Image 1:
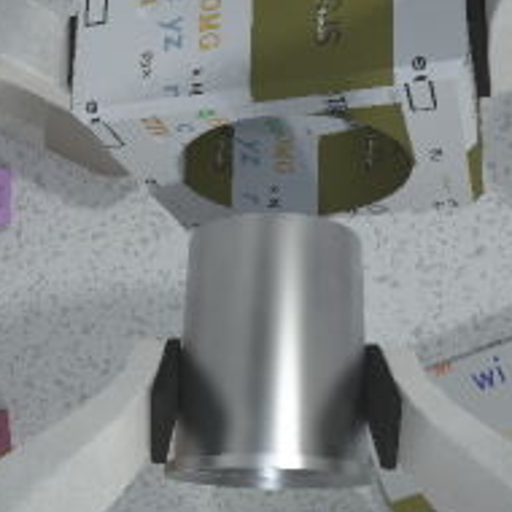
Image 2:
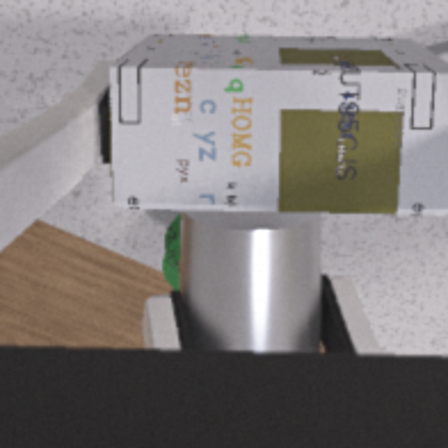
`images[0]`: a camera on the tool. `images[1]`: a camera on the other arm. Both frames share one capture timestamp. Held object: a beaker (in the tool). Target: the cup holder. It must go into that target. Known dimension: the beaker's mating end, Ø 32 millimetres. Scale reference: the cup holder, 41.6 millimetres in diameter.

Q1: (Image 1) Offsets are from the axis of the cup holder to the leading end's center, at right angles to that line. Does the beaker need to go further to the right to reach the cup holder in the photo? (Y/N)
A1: Y
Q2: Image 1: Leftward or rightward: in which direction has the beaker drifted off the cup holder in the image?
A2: Leftward
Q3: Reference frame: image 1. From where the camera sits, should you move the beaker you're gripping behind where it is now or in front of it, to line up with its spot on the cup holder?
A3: In front
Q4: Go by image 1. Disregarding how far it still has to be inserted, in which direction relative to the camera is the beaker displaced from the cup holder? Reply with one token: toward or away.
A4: away
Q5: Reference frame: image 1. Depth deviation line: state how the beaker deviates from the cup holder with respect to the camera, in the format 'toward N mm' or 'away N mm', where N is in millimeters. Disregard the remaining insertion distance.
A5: away 9.4 mm
